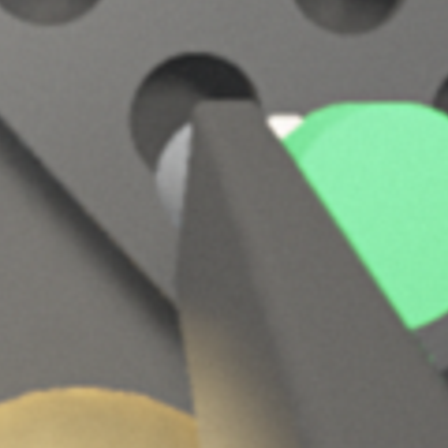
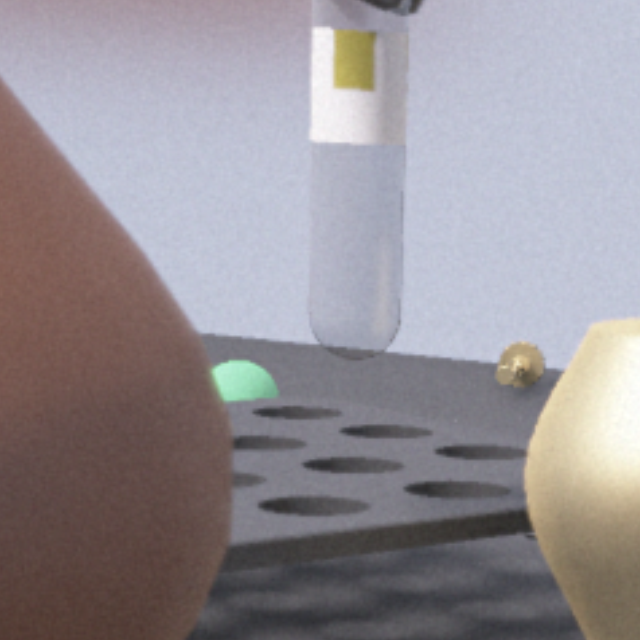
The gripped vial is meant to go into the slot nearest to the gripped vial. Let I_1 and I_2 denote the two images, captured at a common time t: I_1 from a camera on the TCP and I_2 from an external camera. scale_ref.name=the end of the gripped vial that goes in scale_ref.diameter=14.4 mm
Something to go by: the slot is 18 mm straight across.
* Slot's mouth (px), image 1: (196, 119)
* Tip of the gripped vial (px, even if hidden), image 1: (207, 176)
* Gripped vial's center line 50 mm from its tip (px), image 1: (328, 203)
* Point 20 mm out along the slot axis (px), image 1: (228, 119)
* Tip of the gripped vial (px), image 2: (354, 359)
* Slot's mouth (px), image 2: (313, 505)
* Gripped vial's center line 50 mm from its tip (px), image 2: (361, 31)
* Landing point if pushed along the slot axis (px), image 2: (352, 510)
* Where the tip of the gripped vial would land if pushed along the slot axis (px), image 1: (171, 169)
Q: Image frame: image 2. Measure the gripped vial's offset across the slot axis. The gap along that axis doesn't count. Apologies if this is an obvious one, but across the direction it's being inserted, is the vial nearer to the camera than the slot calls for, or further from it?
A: nearer
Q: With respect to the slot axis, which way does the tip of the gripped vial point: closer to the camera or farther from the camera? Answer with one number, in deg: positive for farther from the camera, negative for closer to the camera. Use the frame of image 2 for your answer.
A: -1
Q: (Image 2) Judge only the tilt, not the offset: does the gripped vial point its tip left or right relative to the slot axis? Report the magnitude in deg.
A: Left, 1°
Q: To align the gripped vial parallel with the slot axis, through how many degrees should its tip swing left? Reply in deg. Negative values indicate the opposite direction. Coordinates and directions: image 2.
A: -1
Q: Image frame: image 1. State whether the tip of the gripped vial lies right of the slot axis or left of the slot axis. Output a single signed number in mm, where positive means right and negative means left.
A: -3.4
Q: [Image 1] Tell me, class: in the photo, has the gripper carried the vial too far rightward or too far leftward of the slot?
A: It has carried it too far leftward.
